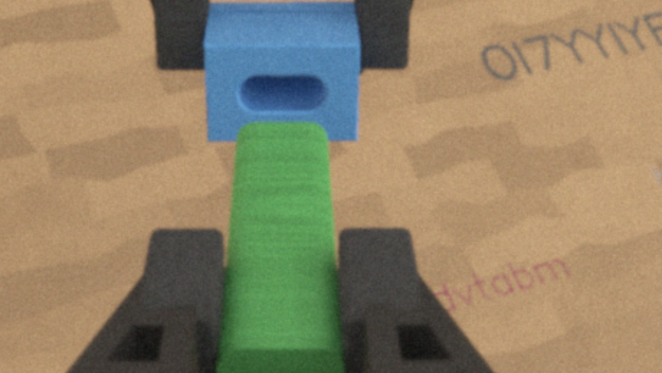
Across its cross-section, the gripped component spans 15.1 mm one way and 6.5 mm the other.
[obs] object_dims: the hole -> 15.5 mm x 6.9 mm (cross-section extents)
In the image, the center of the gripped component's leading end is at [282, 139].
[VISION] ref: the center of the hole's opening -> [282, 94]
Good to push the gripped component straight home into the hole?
Yes. It's lined up and straight, so guide it straight in.
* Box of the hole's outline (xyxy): [239, 76, 324, 112]
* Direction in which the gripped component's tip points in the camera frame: [0.00, -0.48, 0.88]
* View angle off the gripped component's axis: 25°
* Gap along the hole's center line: 19.0 mm
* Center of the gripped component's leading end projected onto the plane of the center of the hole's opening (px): [282, 94]
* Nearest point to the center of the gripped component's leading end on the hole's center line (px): [282, 139]
